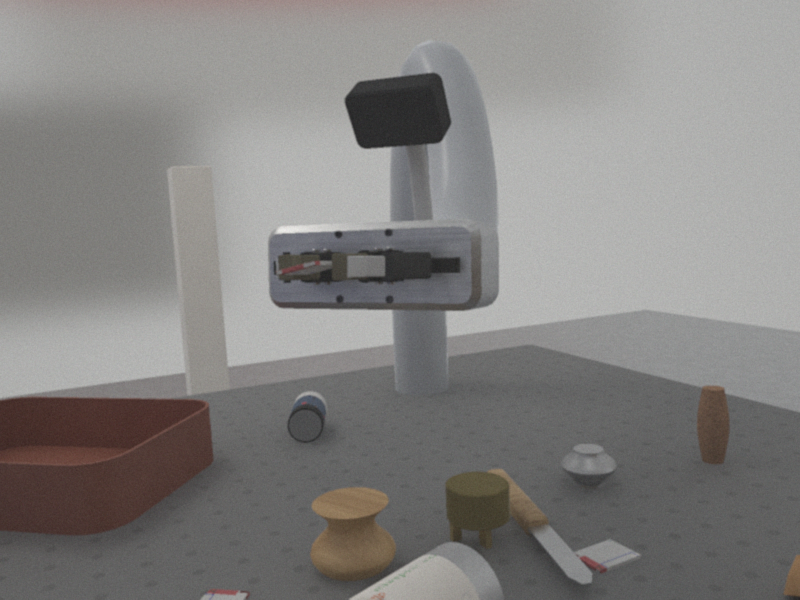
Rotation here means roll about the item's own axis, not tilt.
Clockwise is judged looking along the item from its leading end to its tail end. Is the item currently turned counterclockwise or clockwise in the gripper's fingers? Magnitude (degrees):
counterclockwise, 12 deg

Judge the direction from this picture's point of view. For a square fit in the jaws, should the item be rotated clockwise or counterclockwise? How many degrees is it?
clockwise, 12 deg

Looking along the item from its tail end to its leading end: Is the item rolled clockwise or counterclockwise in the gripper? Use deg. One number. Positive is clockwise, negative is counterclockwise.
+12

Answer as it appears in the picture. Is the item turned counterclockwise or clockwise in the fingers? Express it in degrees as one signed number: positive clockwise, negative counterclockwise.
-12
